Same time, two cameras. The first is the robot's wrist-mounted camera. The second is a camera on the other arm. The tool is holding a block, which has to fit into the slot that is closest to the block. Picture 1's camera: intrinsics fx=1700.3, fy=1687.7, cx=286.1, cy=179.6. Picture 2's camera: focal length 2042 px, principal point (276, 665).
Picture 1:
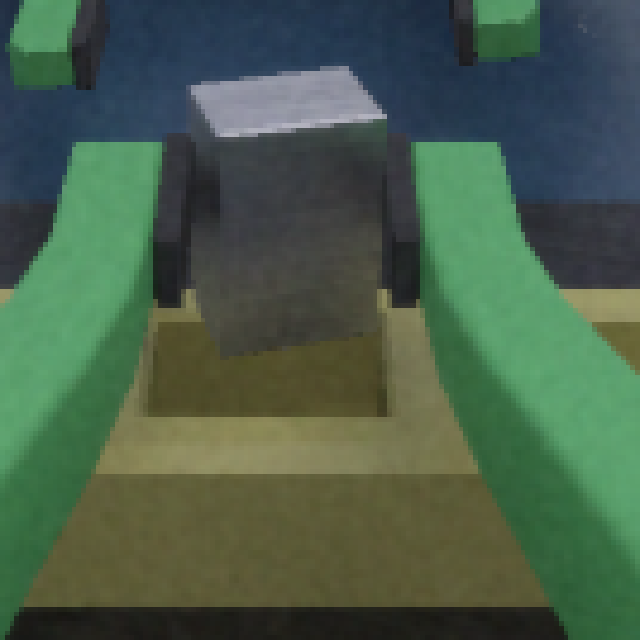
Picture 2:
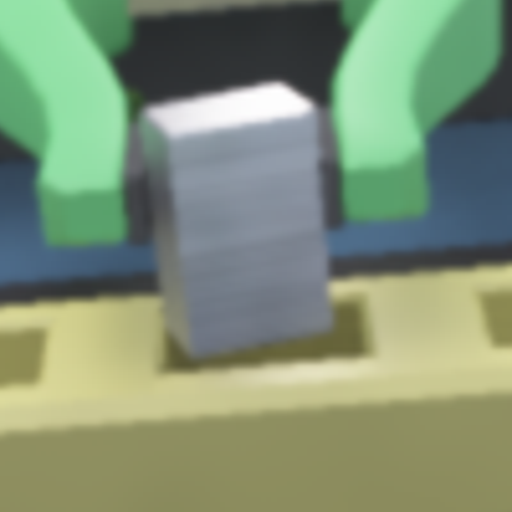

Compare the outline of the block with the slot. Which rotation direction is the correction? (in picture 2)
Clockwise
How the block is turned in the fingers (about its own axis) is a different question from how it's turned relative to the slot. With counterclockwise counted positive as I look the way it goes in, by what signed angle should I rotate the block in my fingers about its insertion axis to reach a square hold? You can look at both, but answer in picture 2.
-17°
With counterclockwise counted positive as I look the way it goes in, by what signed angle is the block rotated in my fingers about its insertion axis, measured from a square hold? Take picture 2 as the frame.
17°
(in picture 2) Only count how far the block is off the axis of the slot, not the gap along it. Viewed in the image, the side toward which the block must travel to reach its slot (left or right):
Right
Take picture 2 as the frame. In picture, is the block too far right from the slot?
No
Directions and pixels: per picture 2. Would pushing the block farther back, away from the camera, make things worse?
No
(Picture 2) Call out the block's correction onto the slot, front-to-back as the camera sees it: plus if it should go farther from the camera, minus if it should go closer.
+4.3 mm
